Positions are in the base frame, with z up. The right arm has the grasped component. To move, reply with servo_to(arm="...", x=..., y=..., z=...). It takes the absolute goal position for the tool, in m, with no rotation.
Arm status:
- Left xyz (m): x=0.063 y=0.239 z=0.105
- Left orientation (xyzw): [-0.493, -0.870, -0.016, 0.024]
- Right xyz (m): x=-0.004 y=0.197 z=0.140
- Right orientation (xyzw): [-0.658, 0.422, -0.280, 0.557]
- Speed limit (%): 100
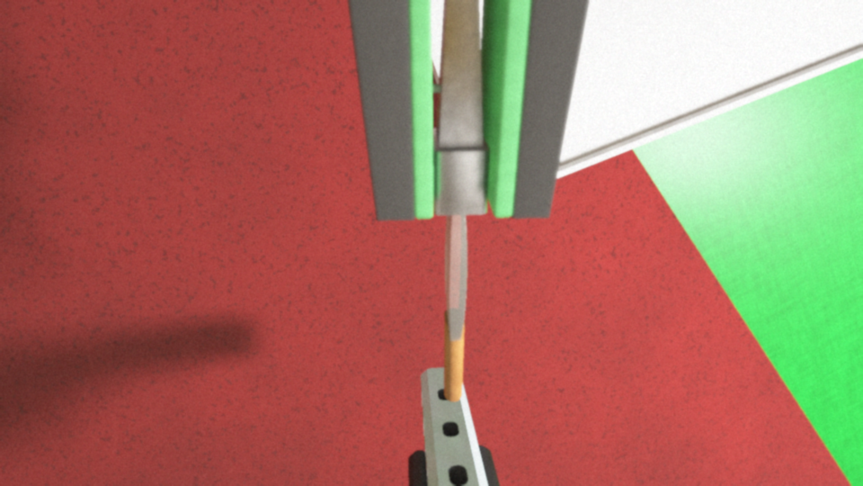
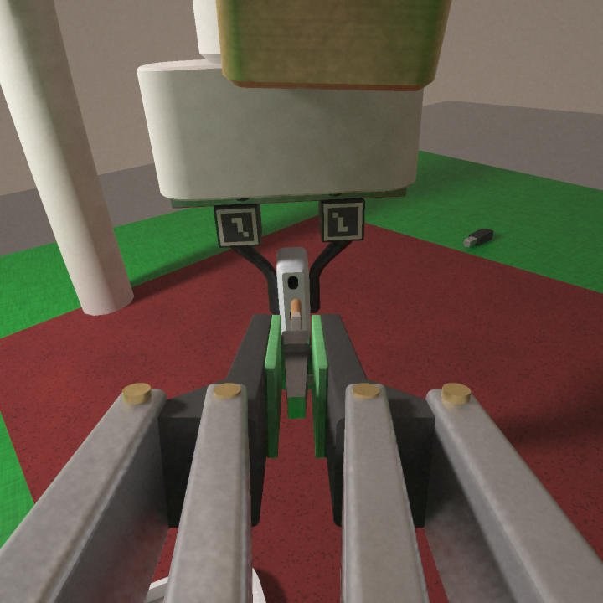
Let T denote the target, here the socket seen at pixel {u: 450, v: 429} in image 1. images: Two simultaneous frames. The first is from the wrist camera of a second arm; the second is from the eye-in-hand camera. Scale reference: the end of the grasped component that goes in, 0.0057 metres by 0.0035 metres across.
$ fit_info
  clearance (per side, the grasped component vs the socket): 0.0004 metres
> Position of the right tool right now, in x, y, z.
x=-0.004 y=0.197 z=0.140

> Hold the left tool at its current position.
servo_to(arm="left", x=0.063, y=0.239, z=0.105)
